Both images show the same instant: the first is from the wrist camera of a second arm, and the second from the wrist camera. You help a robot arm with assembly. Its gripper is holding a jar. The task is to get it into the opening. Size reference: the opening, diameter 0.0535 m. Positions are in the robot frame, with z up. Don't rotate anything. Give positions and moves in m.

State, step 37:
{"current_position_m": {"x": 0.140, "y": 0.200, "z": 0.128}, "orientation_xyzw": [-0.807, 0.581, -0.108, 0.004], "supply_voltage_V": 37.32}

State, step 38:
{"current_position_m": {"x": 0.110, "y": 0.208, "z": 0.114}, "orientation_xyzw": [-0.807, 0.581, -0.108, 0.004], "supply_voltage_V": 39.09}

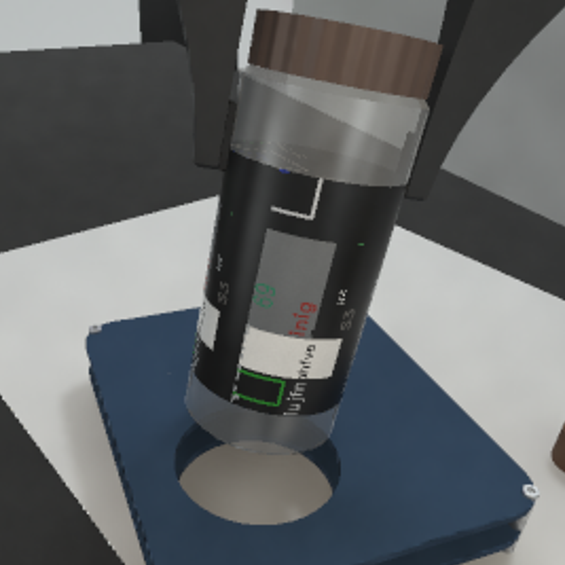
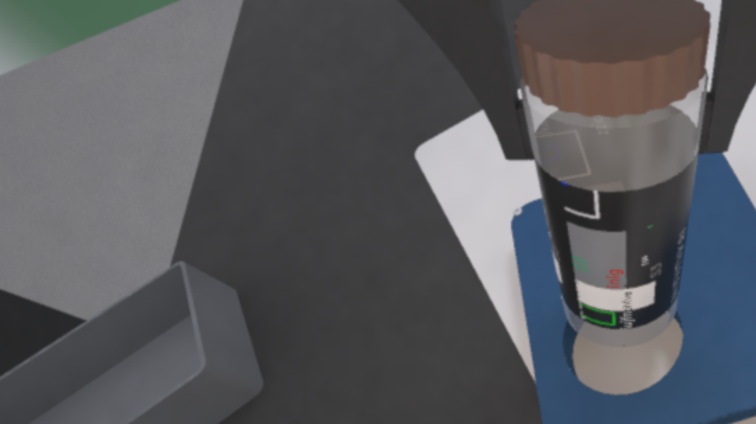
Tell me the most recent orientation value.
[-0.807, 0.581, -0.108, 0.004]
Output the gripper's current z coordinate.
0.114
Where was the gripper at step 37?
{"x": 0.140, "y": 0.200, "z": 0.128}
